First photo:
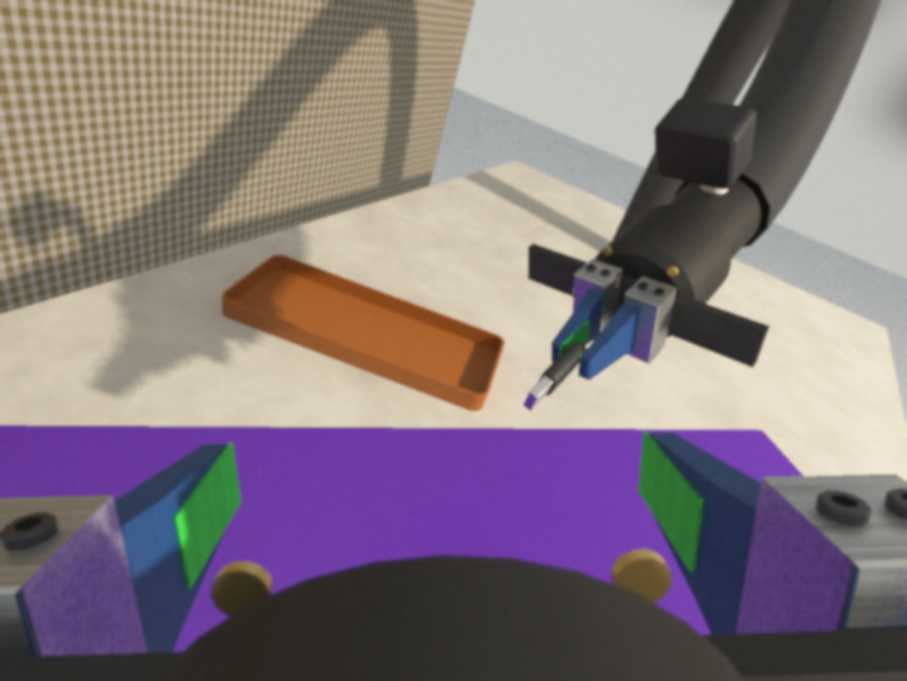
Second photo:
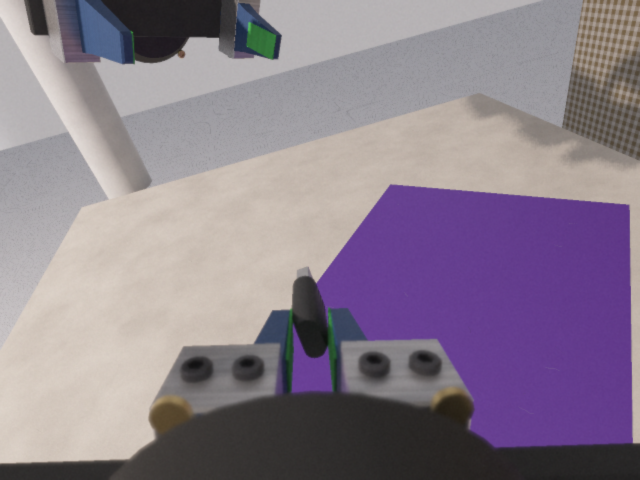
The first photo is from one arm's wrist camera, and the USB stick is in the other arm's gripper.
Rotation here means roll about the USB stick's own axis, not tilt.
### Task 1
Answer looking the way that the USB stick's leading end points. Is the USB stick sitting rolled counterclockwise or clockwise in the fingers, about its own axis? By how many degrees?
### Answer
19° counterclockwise
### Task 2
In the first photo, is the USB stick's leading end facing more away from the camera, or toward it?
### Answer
Toward
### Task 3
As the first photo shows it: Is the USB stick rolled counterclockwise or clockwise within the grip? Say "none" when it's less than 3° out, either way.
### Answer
Clockwise
